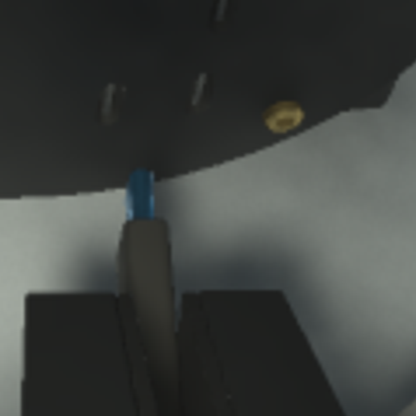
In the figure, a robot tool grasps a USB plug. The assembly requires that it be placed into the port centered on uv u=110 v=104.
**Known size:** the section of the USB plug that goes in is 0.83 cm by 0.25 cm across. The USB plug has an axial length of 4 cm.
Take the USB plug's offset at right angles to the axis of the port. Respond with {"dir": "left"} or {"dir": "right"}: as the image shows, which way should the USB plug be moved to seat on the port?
{"dir": "left"}

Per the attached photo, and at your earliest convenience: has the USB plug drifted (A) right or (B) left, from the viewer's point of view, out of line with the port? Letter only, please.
A

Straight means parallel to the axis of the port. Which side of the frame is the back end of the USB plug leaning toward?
Left

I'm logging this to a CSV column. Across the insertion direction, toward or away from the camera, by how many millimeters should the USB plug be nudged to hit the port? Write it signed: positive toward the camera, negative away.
7

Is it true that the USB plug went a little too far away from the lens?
Yes

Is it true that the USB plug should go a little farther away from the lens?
No
